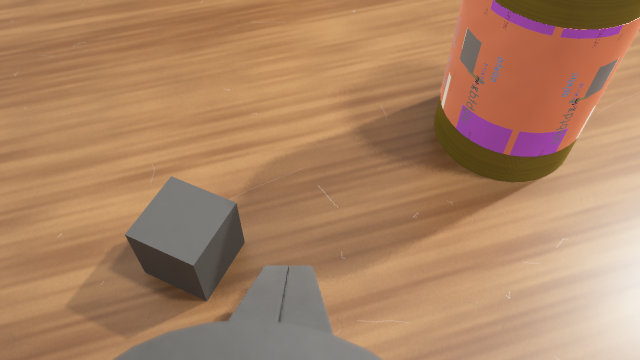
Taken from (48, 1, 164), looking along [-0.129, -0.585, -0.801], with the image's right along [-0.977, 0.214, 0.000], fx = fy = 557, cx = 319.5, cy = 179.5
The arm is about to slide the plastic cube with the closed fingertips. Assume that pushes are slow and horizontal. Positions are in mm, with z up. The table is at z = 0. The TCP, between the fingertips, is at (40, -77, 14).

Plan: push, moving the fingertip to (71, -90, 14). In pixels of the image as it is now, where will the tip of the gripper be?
(180, 253)

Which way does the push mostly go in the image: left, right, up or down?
left

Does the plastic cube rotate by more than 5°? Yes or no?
Yes
